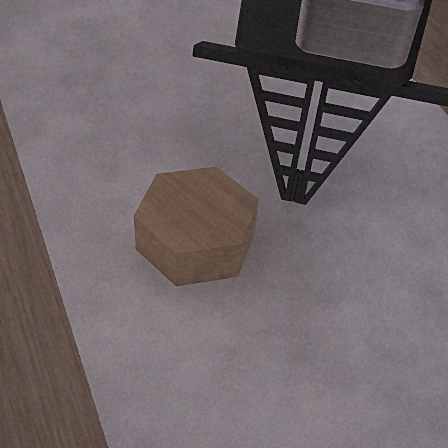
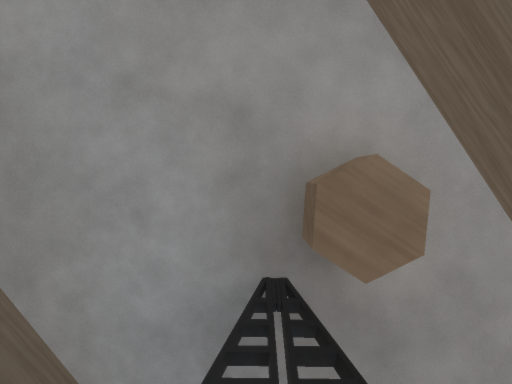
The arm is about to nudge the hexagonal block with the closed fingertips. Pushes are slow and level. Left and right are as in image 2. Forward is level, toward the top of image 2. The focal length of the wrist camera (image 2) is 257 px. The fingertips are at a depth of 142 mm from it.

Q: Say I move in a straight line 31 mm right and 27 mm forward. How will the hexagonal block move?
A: It slides along with almost no turn.

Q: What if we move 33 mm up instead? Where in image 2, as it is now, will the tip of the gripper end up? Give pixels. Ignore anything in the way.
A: (281, 314)

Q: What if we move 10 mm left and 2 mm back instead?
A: (256, 285)
